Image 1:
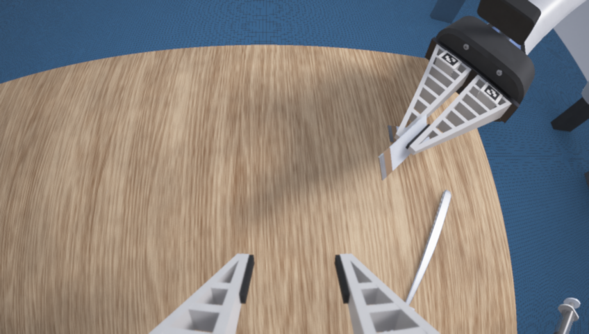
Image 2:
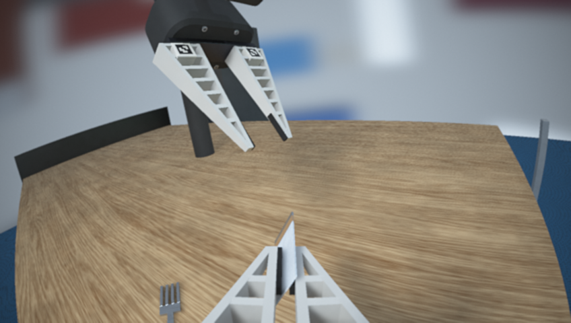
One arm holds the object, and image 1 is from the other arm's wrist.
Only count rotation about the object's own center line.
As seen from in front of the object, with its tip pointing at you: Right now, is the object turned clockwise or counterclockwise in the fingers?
counterclockwise
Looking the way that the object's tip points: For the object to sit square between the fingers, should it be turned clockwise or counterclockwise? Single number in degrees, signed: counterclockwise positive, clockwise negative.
26
